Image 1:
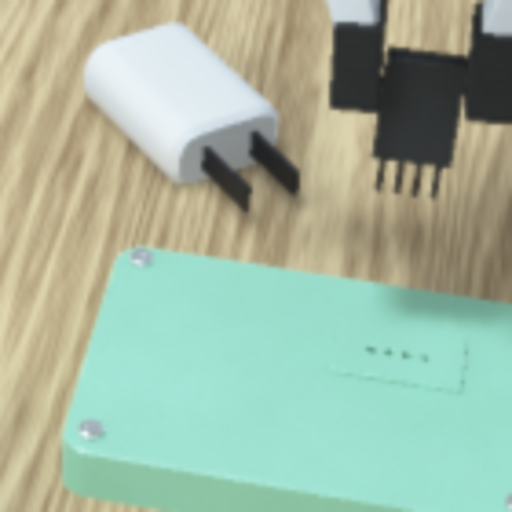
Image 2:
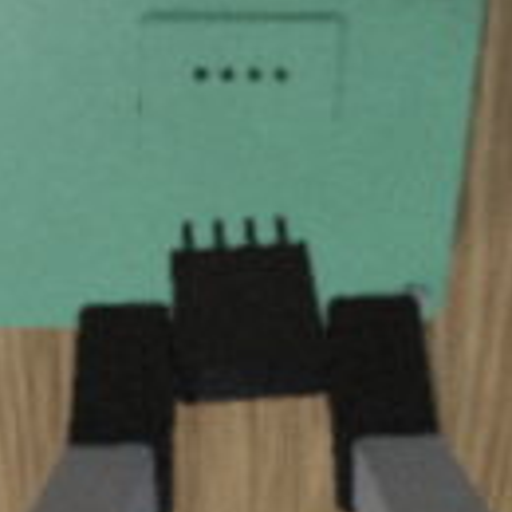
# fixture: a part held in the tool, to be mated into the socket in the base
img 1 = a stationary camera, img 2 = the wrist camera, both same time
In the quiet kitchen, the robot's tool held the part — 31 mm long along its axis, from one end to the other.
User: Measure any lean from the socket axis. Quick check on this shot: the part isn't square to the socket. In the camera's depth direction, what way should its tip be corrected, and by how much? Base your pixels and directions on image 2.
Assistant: Toward the camera, 3°
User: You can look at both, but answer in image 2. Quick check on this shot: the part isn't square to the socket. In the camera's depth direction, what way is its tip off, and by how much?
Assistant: Away from the camera, 3°
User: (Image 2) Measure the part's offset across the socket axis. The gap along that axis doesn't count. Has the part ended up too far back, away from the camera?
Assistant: No
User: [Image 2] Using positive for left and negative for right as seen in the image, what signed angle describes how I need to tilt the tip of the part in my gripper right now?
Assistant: -2°
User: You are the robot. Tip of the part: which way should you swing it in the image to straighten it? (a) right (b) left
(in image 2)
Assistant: a
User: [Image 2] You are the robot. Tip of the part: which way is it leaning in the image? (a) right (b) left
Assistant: b
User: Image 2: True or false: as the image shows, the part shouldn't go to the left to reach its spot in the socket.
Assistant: True
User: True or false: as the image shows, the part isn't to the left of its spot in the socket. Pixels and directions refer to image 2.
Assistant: False
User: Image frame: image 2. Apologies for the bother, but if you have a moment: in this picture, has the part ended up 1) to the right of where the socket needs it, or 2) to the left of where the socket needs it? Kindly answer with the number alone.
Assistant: 2
